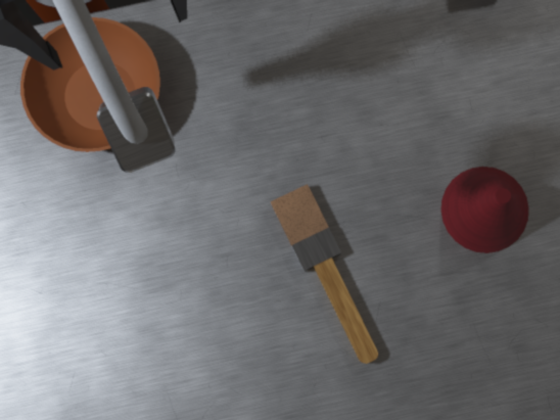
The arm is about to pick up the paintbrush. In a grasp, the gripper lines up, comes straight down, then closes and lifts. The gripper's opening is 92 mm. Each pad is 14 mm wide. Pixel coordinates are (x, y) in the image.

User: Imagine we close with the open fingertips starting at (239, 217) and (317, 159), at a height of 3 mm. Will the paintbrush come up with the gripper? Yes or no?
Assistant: No
